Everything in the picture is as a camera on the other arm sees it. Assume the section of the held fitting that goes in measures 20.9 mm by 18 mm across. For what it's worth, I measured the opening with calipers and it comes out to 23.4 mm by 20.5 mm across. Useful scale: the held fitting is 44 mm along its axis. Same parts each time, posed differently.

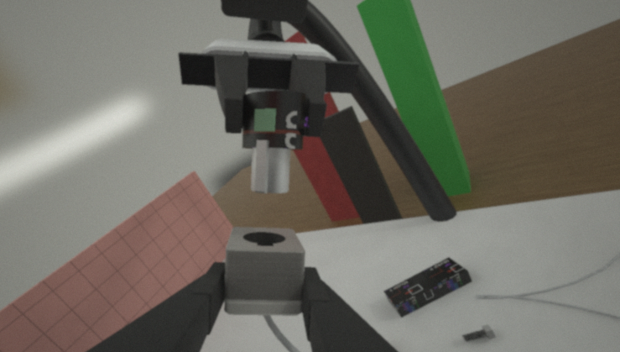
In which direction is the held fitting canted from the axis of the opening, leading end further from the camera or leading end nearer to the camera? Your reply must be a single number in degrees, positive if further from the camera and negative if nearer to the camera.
0
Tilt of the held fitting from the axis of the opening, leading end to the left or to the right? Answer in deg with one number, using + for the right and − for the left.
0
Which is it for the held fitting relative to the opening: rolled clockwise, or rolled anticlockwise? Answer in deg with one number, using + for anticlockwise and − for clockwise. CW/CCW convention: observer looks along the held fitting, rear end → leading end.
-25
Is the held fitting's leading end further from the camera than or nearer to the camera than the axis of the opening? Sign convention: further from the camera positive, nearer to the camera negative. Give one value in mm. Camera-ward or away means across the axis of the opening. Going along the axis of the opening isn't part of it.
3.3
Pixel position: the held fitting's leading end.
(269, 190)
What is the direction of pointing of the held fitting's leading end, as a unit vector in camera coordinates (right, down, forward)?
[-0.04, 0.99, 0.11]

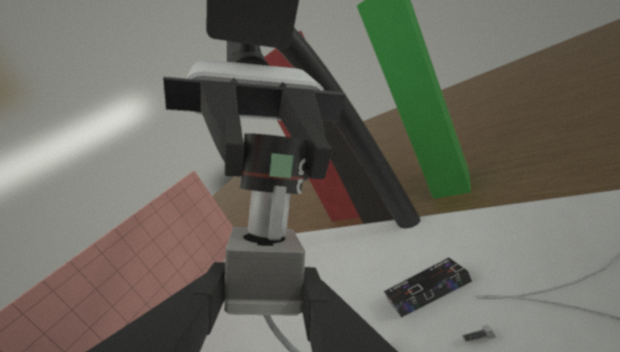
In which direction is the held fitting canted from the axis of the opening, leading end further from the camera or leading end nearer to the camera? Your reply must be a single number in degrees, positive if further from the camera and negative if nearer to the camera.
0
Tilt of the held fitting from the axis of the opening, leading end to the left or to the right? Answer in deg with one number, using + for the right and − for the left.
-3
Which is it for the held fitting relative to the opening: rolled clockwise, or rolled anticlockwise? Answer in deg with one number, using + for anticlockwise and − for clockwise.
16
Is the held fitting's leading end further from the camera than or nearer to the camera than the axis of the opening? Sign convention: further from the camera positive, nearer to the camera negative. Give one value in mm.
-1.7
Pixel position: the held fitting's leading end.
(266, 232)
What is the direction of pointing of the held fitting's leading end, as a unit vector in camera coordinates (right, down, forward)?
[-0.10, 0.99, 0.11]

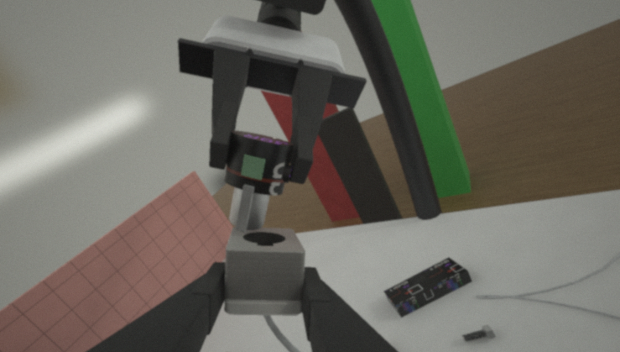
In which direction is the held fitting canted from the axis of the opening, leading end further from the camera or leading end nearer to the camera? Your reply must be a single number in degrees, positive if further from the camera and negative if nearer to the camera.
14
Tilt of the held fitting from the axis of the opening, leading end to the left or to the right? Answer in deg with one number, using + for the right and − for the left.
-8
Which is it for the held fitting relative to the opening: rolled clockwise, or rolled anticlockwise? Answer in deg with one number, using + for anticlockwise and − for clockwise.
-12
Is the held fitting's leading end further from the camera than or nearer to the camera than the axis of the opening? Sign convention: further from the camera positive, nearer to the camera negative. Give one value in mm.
12.0
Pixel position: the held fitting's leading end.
(246, 221)
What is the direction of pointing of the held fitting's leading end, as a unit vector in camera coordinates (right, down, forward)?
[-0.19, 0.92, 0.33]
